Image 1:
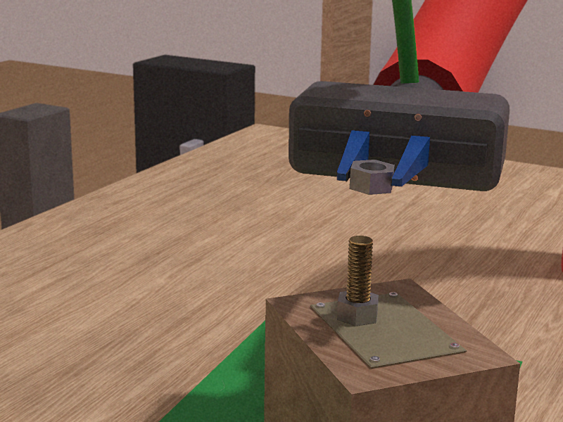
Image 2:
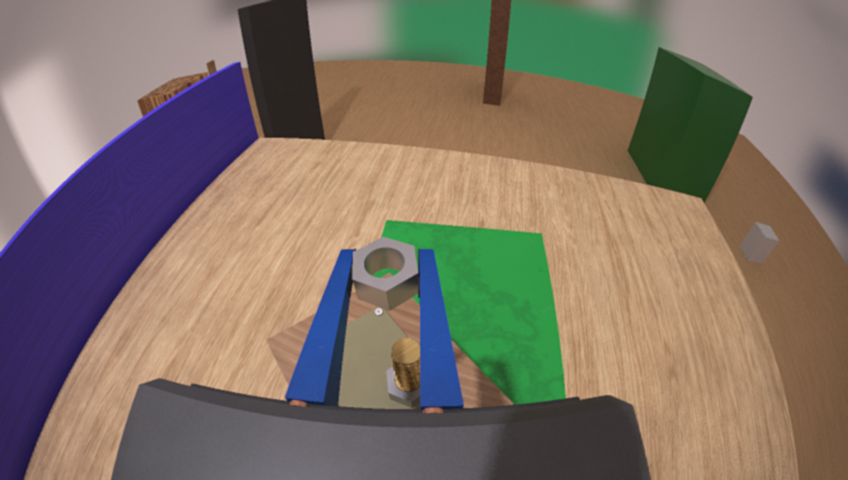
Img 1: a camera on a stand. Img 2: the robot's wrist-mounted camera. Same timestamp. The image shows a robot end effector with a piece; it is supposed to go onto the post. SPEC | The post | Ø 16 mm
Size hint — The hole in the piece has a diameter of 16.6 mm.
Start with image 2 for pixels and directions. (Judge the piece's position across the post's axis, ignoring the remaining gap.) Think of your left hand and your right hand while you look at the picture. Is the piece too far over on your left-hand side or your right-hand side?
It's too far over on the left-hand side.
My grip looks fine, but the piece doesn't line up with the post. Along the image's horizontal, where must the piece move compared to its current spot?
To the right of it.
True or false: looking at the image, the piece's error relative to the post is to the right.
False
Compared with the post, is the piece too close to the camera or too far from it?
Too far
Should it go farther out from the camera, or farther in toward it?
Farther in toward the camera, 14 mm.
